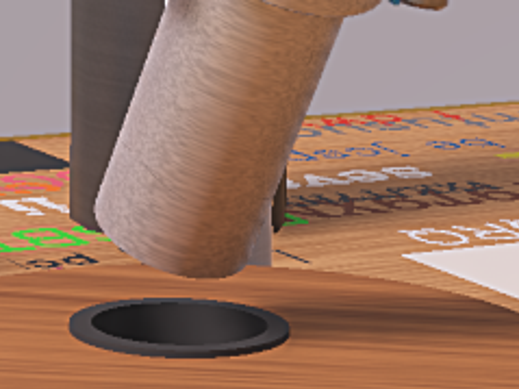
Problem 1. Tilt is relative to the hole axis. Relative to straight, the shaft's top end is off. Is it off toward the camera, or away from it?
toward
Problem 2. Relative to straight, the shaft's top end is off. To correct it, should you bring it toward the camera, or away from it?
away
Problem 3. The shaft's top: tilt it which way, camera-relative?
Away from the camera.
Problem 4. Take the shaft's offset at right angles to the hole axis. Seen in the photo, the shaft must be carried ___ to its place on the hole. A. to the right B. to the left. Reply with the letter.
A
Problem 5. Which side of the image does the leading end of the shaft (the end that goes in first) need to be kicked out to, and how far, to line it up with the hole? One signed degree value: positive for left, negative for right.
-17°
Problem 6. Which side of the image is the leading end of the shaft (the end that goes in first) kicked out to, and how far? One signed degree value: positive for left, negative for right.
17°
